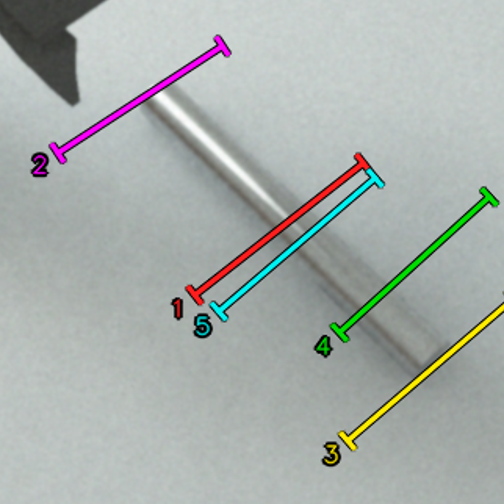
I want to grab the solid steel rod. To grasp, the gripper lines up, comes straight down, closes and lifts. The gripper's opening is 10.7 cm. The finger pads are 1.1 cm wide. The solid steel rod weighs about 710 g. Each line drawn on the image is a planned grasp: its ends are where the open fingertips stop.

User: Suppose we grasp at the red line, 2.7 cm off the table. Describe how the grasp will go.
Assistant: The fingers miss it, and close on air.
